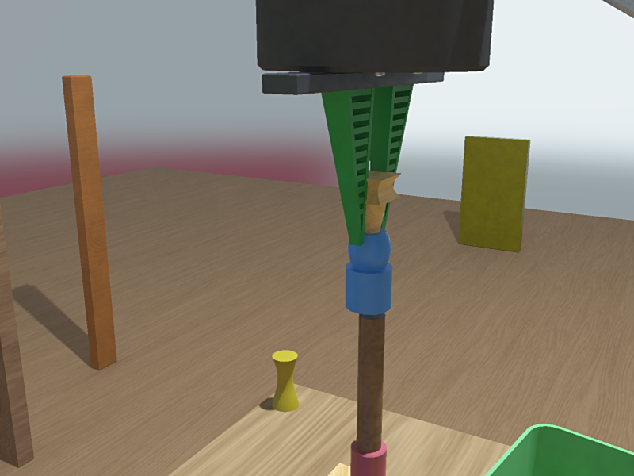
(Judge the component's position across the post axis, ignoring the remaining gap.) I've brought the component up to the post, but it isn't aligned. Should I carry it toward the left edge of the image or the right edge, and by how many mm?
The right edge, 2 mm
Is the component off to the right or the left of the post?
It's off to the left.
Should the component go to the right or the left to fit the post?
It should go to the right.
